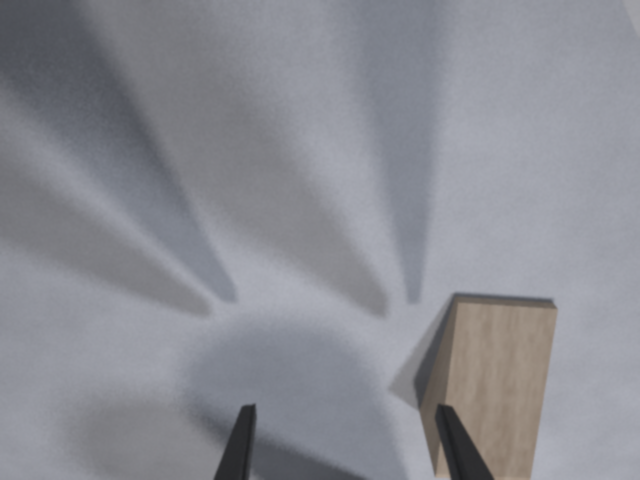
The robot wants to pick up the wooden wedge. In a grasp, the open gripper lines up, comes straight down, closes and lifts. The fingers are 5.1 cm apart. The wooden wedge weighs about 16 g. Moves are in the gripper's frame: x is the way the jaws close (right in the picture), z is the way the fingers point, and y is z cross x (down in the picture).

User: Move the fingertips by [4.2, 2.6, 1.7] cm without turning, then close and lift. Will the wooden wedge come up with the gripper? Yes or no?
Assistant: Yes

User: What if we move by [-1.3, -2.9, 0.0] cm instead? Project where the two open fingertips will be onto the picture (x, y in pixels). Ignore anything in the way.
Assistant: [198, 335] and [402, 335]

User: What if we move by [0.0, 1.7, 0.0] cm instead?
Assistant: [259, 448] and [427, 447]

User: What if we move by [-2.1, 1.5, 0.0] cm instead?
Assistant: [188, 442] and [358, 442]
